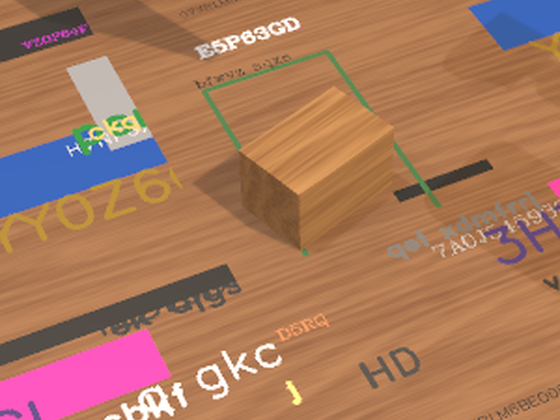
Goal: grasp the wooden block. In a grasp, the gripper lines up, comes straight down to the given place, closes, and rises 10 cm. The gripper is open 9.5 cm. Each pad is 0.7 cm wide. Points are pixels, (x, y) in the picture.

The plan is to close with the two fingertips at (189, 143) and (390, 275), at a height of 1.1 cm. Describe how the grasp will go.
It's held firmly, and lifts cleanly.
